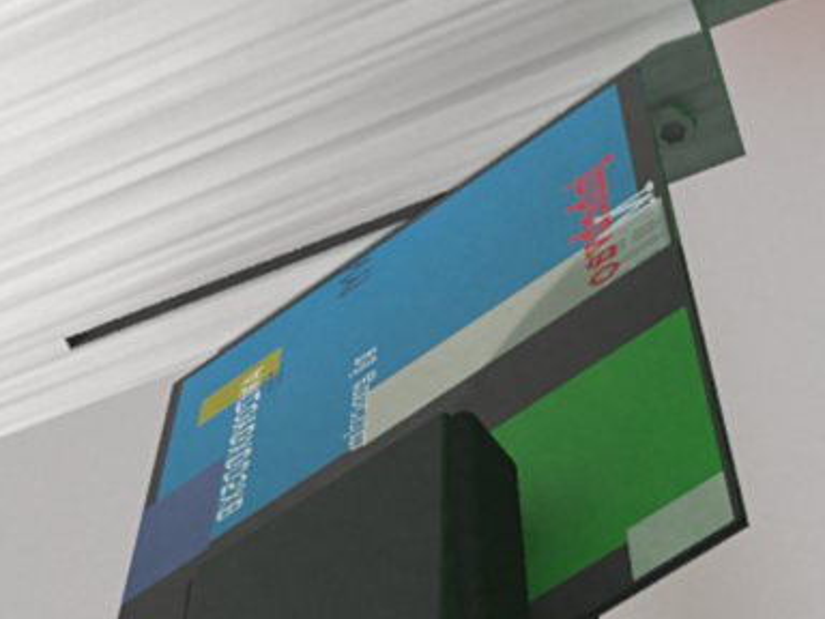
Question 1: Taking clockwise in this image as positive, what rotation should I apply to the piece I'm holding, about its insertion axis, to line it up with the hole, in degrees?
+14°
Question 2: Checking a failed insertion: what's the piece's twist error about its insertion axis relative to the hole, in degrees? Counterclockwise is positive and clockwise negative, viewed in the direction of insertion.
14°
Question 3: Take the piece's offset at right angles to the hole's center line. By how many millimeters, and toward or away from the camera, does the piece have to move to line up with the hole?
3.7 mm away from the camera.
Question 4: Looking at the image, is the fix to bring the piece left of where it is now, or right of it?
The fix is to bring it left.
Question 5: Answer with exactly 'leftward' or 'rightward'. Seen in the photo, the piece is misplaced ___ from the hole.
rightward
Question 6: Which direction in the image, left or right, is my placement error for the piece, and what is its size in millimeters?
Right, 7.4 mm
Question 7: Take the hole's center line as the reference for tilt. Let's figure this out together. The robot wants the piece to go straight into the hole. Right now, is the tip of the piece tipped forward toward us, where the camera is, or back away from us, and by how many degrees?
Back away from us, 6 degrees.
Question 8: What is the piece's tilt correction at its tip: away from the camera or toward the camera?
The tip needs 6° toward the camera.
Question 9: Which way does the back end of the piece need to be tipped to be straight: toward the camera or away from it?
The back end needs to be tipped away from the camera.
